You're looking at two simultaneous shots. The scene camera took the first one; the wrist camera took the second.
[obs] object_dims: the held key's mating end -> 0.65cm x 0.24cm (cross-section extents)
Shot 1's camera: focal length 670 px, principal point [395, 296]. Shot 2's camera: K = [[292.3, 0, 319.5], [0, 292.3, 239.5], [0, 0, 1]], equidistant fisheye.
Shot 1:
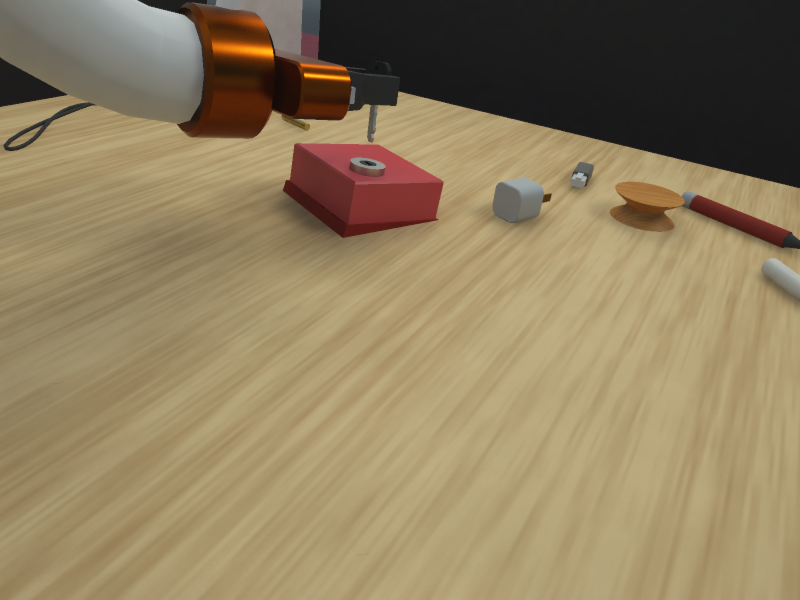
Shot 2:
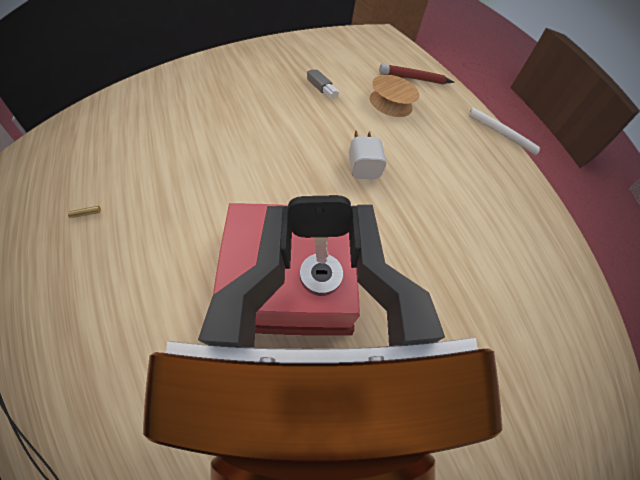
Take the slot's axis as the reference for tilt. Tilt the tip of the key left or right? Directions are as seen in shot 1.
Left

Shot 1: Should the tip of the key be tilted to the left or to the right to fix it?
The tip should be tilted to the left.

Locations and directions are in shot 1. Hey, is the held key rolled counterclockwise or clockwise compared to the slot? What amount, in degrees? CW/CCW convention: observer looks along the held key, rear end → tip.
0°

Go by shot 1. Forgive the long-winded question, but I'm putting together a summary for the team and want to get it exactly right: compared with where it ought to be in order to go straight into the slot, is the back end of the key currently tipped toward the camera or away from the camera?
Away

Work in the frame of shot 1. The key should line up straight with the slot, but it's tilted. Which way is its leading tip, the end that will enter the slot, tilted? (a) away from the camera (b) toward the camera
b

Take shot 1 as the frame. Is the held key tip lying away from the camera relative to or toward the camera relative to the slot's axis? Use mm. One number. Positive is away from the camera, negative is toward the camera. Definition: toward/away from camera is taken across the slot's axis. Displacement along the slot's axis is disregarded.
0

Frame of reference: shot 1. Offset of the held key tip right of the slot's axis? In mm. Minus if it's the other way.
-1

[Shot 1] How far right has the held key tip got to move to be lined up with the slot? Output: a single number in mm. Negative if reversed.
1
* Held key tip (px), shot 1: [370, 142]
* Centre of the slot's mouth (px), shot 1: [368, 163]
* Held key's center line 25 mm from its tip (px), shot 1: [374, 105]
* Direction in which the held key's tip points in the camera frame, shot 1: [-0.12, 0.93, 0.35]
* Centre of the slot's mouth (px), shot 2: [321, 272]
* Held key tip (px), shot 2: [322, 261]
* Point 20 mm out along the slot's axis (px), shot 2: [325, 256]
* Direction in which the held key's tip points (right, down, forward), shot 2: [0.04, 0.51, 0.86]
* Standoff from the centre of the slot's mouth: 15 mm
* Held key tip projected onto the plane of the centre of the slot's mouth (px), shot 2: [320, 273]
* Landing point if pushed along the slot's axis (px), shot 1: [366, 163]
